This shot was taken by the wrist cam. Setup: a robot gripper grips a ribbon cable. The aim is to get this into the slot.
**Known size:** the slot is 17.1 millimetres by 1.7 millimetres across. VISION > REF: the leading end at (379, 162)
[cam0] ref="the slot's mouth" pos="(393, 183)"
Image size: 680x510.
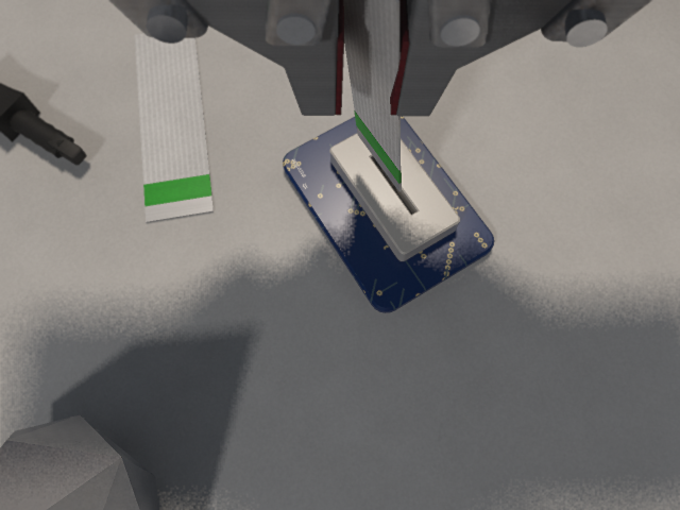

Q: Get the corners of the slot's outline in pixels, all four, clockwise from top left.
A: (370, 156), (376, 153), (417, 210), (411, 214)
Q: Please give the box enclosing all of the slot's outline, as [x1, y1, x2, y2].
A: [370, 153, 417, 214]
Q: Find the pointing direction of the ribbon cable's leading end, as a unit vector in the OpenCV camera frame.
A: [0.10, 0.29, 0.95]
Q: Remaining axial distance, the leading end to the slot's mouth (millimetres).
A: 10.1 mm
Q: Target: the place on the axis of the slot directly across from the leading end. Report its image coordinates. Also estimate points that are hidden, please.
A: (396, 160)
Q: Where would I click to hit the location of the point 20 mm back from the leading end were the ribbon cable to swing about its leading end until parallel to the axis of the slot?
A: (384, 106)
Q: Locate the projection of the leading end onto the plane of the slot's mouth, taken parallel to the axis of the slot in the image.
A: (377, 184)
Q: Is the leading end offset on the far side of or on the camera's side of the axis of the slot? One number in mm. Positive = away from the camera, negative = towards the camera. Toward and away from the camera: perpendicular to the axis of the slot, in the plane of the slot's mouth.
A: -0.8
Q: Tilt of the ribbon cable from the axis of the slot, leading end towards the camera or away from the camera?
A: Away
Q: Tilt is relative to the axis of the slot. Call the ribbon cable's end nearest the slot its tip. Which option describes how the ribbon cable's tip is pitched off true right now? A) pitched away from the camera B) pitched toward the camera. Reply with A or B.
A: A
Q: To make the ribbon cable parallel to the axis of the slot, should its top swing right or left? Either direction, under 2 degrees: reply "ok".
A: Right
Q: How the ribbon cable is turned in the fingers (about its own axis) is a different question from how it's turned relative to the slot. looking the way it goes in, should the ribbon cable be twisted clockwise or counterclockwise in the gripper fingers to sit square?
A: clockwise
